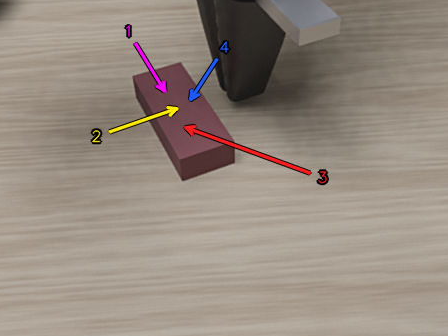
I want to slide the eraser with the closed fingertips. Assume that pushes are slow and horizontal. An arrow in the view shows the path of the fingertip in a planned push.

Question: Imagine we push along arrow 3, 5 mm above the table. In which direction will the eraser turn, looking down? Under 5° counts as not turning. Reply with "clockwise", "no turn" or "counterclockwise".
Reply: clockwise
